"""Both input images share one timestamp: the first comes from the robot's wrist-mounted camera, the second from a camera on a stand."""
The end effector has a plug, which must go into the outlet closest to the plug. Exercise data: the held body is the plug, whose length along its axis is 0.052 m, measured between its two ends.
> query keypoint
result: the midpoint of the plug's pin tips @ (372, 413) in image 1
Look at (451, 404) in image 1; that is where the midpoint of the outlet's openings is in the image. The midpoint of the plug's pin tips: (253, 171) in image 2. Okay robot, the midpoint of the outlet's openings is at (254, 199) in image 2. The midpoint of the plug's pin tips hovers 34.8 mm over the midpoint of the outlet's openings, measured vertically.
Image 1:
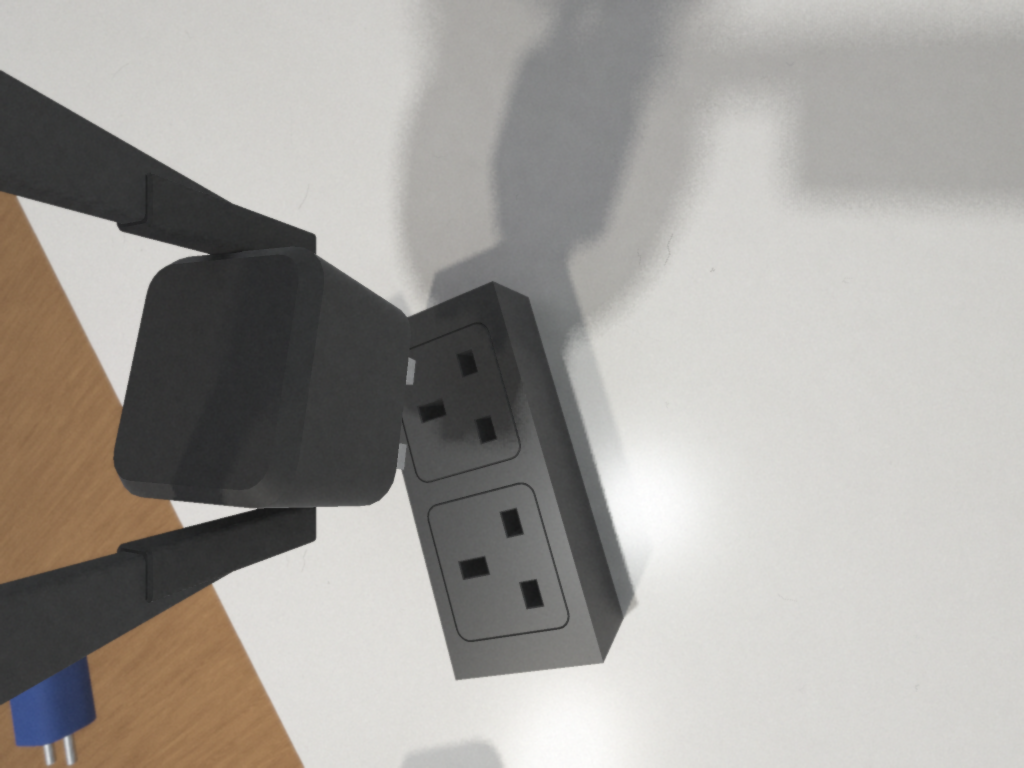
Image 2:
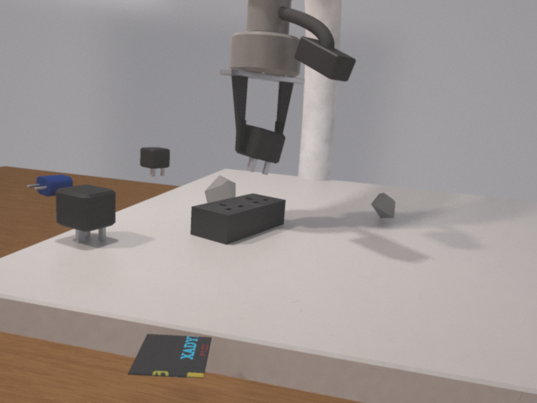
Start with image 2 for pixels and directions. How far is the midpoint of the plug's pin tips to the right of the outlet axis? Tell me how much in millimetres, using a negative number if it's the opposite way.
-3.9

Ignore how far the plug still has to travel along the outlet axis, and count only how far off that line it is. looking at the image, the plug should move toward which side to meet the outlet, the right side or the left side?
the right side

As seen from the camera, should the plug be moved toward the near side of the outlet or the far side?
near

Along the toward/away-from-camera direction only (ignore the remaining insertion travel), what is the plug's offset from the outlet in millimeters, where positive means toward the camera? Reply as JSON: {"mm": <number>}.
{"mm": -2.5}

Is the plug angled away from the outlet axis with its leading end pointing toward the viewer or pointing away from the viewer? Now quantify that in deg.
Toward, 4 degrees

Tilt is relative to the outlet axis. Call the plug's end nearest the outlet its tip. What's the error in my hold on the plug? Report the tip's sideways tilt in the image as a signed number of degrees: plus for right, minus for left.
-11°

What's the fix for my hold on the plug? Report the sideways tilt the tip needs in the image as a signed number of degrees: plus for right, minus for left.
11°

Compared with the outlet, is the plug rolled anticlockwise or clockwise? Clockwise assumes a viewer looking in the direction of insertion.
Clockwise

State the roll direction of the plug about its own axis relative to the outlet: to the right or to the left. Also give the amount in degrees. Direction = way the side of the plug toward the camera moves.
Left, 17 degrees
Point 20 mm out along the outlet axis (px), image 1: (417, 406)
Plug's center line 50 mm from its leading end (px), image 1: (213, 370)
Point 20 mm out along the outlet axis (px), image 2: (255, 183)
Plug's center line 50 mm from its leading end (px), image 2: (263, 131)
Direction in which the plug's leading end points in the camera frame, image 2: [-0.26, 0.96, 0.12]
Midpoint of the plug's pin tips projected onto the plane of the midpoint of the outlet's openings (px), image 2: (251, 199)
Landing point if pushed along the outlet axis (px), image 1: (439, 408)

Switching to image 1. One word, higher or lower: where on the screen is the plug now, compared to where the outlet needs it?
lower

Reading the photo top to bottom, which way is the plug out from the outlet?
Toward the bottom
